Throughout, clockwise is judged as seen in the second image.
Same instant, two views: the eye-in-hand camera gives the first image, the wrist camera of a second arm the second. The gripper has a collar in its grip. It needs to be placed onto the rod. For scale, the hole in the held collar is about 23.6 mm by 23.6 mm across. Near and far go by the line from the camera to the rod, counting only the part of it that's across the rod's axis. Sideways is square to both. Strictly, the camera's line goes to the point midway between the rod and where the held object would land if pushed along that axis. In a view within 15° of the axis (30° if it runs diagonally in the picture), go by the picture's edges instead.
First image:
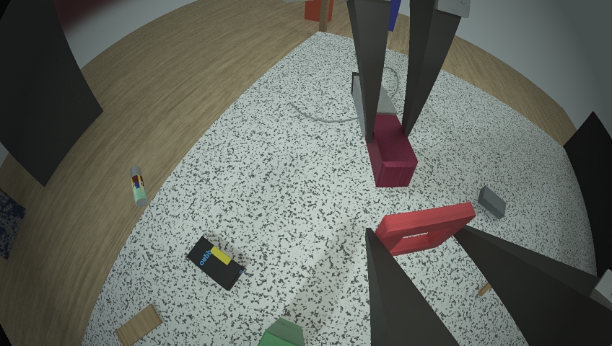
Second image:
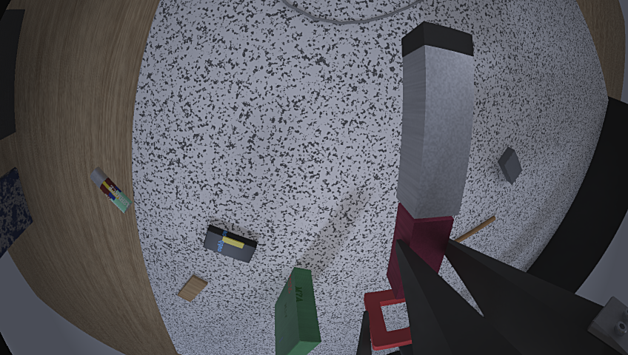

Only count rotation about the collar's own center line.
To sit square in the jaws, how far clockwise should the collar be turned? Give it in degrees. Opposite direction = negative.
-2

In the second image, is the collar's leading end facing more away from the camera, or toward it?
toward
